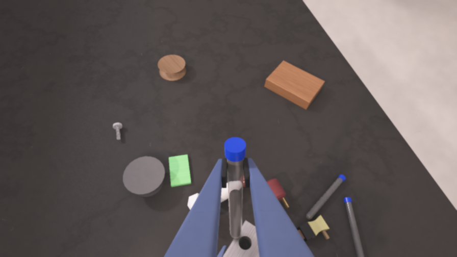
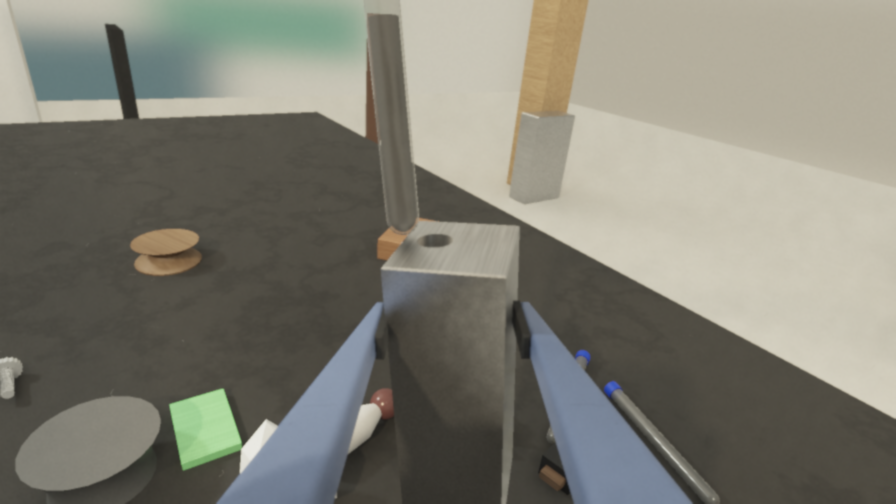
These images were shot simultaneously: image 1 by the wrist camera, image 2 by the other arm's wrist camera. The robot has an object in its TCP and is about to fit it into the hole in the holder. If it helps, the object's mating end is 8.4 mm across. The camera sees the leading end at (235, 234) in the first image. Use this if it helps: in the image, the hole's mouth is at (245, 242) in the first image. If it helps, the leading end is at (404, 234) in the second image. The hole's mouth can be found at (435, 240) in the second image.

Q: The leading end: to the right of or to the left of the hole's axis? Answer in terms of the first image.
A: Left

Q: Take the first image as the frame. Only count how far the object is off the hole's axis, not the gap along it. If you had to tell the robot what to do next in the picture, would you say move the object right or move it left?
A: I'd say move it right.
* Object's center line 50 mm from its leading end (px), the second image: (384, 25)
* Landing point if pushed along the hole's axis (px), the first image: (235, 235)
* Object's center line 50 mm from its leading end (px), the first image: (235, 196)
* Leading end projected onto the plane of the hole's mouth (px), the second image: (404, 237)

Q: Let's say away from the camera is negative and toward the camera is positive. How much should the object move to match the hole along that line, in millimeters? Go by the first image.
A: +5 mm

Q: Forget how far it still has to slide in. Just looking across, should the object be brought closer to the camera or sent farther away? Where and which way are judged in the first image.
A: closer

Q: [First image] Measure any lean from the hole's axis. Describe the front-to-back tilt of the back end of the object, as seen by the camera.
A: Leaning away from the camera
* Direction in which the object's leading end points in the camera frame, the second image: [0.07, 0.96, 0.27]
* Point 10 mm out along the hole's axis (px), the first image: (245, 238)
